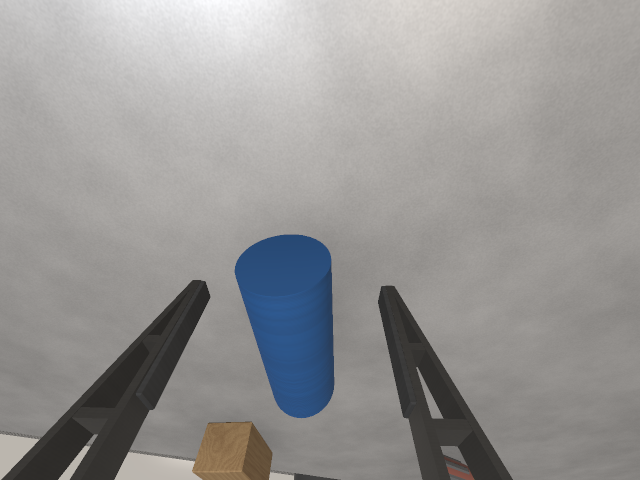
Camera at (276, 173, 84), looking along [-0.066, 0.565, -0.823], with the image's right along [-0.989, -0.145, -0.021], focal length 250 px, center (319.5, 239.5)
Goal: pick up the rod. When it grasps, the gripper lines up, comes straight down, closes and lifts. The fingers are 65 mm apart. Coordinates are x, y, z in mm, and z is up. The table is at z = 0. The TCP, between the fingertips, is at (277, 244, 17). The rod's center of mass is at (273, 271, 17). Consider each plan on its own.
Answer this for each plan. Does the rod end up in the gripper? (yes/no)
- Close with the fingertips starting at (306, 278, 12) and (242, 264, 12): yes
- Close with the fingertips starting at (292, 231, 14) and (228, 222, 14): no
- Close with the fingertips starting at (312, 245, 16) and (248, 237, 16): yes
